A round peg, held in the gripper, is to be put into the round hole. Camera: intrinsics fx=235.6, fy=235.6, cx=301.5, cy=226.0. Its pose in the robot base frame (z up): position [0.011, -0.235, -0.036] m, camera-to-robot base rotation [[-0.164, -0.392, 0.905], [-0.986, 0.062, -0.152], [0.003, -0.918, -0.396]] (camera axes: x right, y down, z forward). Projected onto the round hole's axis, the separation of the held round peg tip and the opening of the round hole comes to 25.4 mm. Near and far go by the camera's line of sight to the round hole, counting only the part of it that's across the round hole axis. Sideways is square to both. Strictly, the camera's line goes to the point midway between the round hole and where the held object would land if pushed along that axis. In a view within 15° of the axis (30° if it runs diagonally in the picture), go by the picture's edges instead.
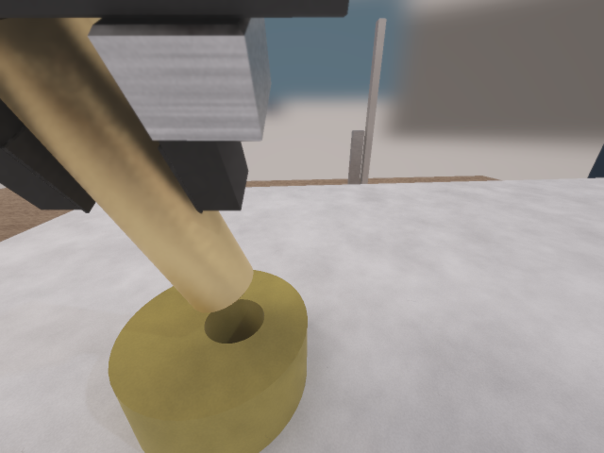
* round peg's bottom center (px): (224, 286)
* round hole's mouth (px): (235, 319)
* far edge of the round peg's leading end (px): (222, 270)
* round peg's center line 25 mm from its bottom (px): (193, 244)
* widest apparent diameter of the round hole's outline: 62 px
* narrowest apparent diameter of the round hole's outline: 41 px
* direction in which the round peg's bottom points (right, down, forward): [0.29, 0.78, 0.55]
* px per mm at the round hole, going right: 2.1
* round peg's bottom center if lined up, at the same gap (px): (229, 277)

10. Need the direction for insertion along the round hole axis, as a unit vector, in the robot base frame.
[0.00, 0.00, -1.00]

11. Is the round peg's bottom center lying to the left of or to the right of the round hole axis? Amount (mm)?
left, 2.4 mm

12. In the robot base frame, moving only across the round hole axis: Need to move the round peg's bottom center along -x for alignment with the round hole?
no

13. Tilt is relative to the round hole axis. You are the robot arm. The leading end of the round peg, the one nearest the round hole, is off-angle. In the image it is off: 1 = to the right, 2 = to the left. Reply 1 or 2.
1

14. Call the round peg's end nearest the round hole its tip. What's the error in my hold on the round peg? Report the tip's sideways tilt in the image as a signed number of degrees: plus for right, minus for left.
20°

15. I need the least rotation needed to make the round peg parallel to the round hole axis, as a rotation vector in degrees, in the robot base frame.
[19, 8, 0]

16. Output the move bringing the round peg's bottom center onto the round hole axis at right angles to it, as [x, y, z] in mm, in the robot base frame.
[6.9, -1.0, 0.0]

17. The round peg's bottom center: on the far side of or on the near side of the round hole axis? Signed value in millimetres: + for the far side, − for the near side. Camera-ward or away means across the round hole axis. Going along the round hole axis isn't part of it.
-6.6

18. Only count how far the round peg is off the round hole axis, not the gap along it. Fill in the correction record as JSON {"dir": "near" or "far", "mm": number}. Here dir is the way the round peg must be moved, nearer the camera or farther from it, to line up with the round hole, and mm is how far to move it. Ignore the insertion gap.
{"dir": "far", "mm": 6.6}

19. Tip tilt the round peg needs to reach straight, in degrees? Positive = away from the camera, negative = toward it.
-5°

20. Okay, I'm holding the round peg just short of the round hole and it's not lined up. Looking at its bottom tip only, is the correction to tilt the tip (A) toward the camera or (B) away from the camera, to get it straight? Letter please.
A
